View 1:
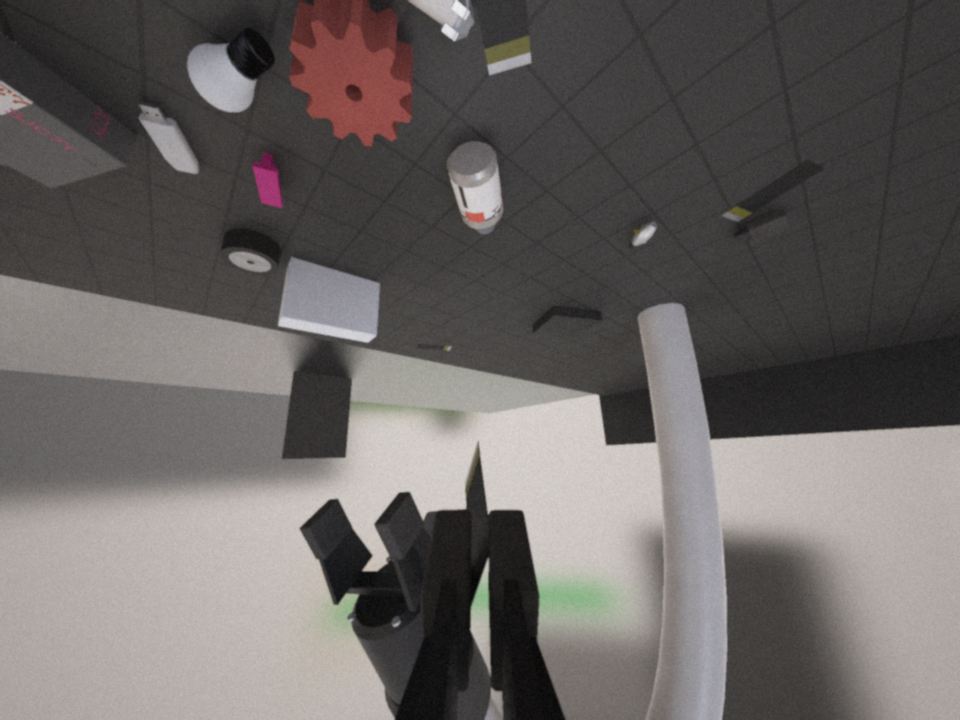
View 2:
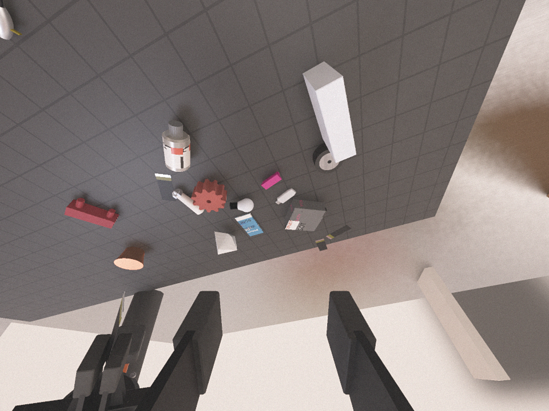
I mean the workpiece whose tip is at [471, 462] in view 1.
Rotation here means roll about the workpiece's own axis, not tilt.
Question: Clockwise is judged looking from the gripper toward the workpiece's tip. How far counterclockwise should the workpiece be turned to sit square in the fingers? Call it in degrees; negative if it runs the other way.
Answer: +16

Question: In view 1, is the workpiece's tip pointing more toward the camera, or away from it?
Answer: away

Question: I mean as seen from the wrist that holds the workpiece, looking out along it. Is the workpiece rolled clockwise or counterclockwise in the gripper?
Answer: clockwise
